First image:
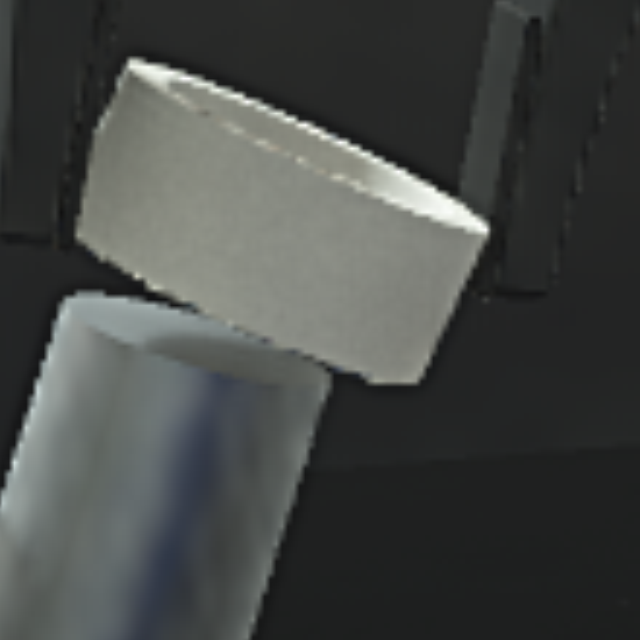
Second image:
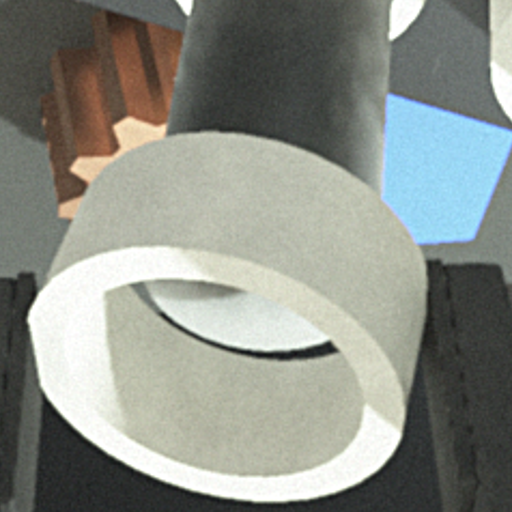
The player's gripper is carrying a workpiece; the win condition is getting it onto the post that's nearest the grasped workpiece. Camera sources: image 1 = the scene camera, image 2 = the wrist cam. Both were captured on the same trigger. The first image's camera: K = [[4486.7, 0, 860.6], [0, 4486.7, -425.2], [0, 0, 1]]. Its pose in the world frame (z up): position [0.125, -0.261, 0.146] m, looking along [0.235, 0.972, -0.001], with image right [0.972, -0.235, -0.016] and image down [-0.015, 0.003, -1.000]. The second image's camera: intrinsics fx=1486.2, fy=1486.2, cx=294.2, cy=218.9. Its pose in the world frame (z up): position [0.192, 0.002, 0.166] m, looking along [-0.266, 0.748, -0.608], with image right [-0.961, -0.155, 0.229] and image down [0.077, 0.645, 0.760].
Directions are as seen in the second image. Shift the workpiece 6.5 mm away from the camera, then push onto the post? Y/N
No. Swing the workpiece's tail end 8° right, pivoting on its leading end. Then make that move, and slide it straight on.
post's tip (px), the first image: (197, 340)
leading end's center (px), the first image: (237, 299)
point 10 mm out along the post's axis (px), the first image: (234, 223)
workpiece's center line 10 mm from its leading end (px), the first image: (290, 186)
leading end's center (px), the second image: (251, 266)
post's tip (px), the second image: (259, 273)
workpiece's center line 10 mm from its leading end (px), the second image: (223, 351)
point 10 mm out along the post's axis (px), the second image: (249, 355)
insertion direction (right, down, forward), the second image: [0.07, -0.71, 0.70]
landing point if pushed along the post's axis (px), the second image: (256, 225)
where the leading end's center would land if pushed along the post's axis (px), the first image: (217, 360)
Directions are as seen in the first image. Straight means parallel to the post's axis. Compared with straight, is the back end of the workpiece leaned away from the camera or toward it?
Away from the camera
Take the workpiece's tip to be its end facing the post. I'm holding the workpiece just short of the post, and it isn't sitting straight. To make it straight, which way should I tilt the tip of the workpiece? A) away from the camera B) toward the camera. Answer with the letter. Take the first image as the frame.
A
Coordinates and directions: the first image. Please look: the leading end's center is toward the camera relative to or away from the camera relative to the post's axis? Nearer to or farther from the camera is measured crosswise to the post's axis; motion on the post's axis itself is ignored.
toward
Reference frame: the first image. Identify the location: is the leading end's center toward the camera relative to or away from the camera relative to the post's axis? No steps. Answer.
toward
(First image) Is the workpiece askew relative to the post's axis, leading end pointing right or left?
left
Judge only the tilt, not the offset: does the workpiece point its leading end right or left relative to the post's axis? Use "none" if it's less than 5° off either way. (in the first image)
left
